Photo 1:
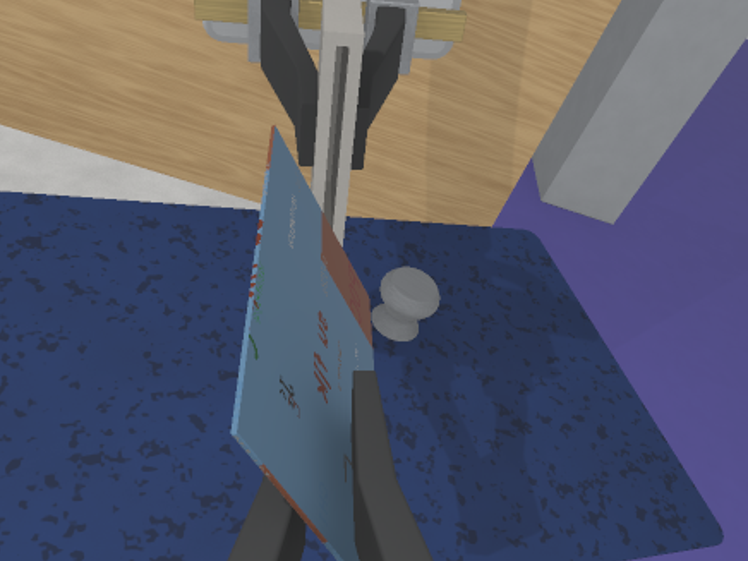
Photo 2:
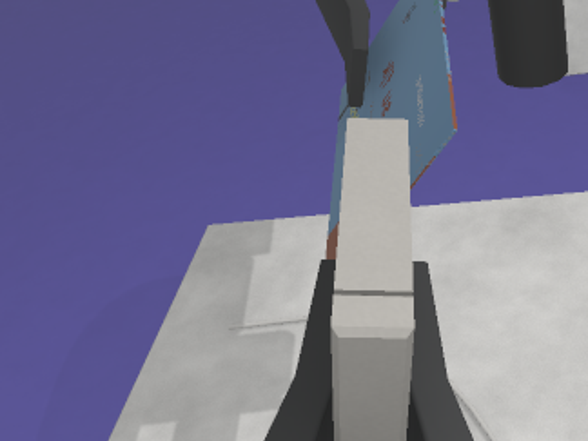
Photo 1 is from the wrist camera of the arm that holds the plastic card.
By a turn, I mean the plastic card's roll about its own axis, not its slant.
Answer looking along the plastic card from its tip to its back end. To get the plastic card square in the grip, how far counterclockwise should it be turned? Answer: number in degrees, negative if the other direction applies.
+24
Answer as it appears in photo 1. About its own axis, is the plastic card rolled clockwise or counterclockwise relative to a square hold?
counterclockwise
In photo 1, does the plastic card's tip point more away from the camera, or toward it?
away
